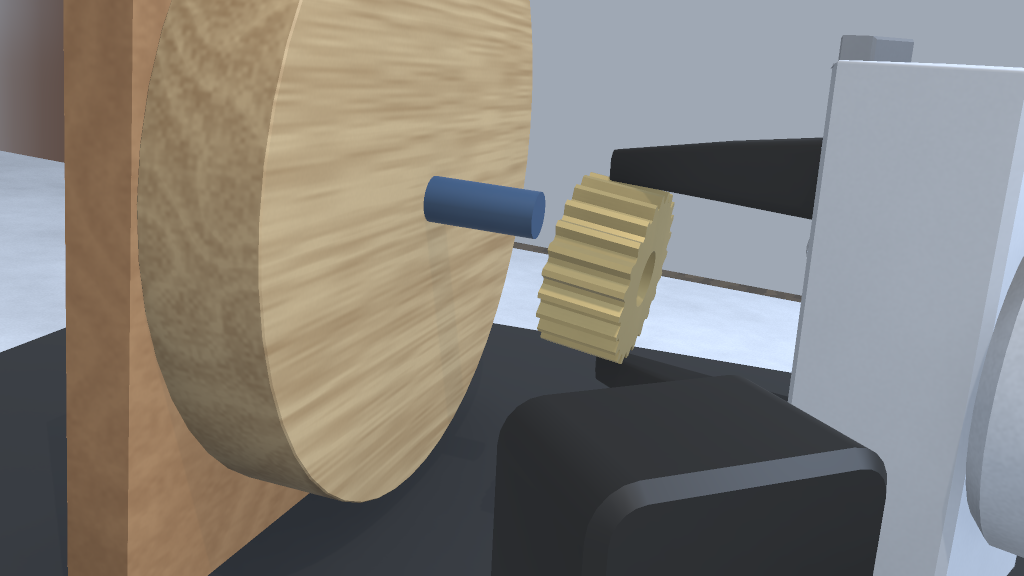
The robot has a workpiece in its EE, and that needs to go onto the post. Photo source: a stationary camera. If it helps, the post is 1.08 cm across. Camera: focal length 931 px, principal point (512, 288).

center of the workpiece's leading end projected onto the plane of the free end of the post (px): (528, 249)
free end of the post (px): (538, 215)
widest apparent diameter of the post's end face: 48 px
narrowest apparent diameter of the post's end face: 12 px
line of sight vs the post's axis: 75.5°
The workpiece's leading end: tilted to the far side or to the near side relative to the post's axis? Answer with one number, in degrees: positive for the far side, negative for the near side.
2.4
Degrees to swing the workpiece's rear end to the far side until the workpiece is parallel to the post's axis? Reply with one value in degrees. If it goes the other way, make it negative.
2.4
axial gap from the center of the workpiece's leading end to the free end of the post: 0.97 cm
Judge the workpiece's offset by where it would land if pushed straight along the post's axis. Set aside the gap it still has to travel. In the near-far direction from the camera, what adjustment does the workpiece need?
Move it farther from the camera.
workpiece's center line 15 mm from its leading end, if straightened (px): (637, 268)
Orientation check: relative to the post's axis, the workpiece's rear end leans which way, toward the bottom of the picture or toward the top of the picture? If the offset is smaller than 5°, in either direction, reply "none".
down
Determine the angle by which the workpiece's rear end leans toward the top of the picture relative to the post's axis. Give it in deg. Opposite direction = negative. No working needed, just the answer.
-6.4
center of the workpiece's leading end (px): (570, 256)
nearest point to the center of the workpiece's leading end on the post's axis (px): (579, 222)
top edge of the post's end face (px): (542, 191)
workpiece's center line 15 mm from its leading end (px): (635, 275)
